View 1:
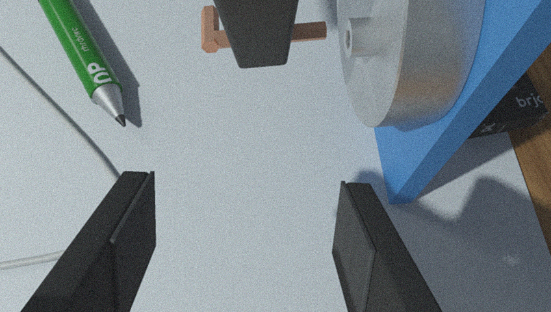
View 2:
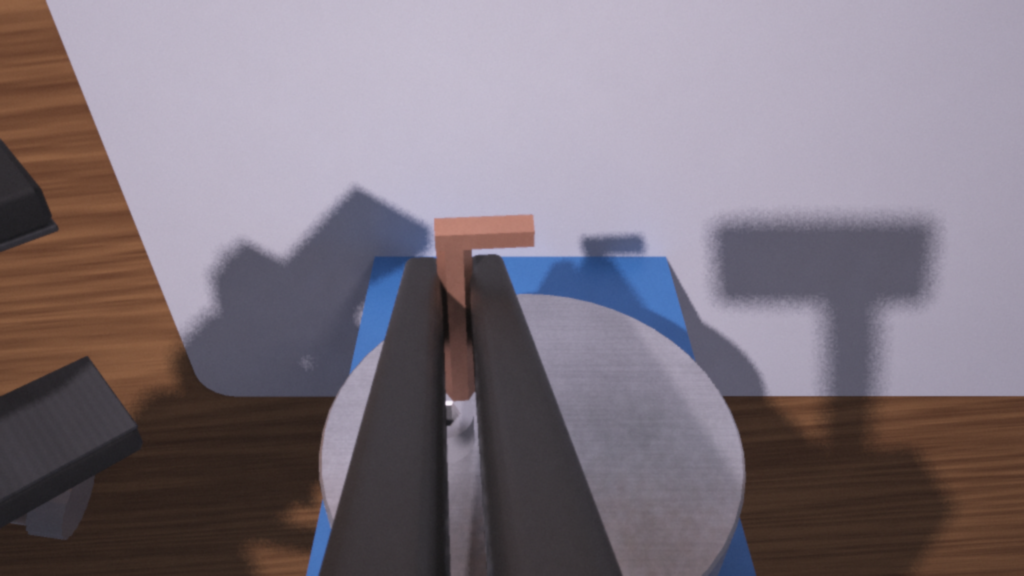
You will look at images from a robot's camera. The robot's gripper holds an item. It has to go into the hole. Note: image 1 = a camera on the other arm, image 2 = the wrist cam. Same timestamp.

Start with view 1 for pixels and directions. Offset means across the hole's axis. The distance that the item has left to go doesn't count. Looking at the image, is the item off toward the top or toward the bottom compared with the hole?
It's off toward the top of the image.
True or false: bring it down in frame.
True
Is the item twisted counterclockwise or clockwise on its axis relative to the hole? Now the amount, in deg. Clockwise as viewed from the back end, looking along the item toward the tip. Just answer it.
counterclockwise, 4°
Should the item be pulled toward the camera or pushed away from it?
pulled
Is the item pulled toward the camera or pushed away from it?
pushed
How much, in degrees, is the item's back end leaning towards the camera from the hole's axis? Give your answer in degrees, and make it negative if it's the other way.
-2
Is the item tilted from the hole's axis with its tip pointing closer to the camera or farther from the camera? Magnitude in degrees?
closer, 2°
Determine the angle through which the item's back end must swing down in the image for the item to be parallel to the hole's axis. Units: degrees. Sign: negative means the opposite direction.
-1
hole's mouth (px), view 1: (347, 38)
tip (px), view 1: (325, 30)
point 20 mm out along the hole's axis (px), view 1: (291, 41)
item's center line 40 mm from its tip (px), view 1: (213, 40)
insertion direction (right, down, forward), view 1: [1.00, -0.07, 0.05]
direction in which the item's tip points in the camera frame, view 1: [1.00, -0.09, 0.01]
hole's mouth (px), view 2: (442, 413)
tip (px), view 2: (460, 392)
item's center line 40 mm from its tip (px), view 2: (453, 239)
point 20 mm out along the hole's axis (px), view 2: (437, 350)
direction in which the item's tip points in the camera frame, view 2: [0.00, 0.79, 0.61]
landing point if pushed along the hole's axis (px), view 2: (461, 414)
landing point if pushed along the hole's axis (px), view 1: (346, 29)
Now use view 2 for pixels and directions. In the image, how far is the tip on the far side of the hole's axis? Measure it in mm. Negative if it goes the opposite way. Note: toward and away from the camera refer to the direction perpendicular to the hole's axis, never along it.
-0.5
